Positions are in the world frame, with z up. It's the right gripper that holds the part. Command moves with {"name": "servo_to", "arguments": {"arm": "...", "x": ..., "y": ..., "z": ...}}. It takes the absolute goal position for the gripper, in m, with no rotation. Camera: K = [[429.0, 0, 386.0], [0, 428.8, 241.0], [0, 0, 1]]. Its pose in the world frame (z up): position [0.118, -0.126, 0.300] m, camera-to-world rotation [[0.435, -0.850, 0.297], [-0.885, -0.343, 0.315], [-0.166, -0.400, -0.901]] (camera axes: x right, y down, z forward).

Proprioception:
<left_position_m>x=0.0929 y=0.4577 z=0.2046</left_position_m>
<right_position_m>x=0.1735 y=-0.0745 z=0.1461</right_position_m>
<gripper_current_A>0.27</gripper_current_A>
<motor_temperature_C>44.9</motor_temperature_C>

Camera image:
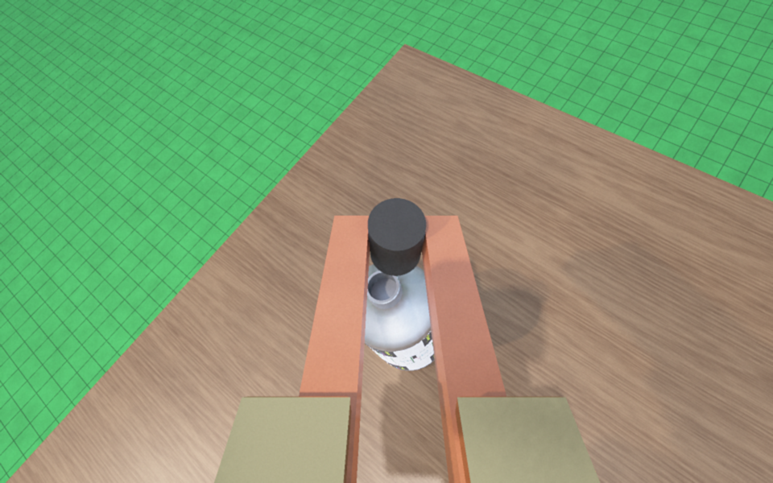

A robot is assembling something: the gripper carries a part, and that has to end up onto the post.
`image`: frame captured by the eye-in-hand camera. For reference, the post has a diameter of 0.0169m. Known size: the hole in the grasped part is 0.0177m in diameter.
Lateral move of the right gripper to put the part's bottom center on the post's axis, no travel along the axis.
{"name": "servo_to", "arguments": {"arm": "right", "x": 0.1640, "y": -0.0674, "z": 0.1461}}
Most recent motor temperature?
44.9 C
